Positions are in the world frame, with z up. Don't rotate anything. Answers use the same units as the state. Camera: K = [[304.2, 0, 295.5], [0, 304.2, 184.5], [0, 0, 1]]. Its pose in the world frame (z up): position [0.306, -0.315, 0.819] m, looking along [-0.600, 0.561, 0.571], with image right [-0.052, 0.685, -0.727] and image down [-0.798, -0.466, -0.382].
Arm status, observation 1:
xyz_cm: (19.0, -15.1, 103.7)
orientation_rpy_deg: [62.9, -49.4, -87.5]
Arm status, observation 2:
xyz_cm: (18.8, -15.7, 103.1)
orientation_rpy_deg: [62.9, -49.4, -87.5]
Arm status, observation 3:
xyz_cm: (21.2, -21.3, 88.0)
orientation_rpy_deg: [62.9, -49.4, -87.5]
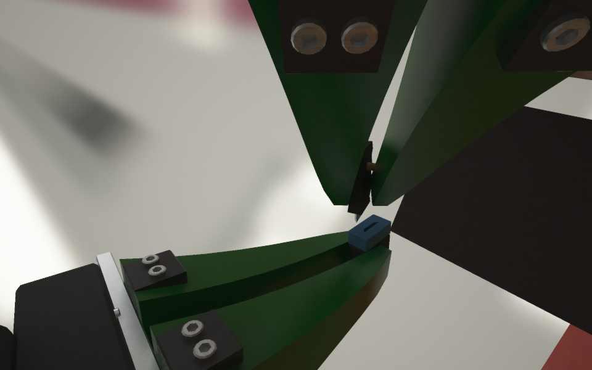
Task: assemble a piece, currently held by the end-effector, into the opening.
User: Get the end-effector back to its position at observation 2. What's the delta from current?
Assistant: (-2.4, 5.6, 15.1)
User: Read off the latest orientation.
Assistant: [62.9, -49.4, -87.5]
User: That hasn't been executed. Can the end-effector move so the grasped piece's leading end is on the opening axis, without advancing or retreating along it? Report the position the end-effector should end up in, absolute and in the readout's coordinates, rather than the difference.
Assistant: (21.2, -21.0, 87.5)
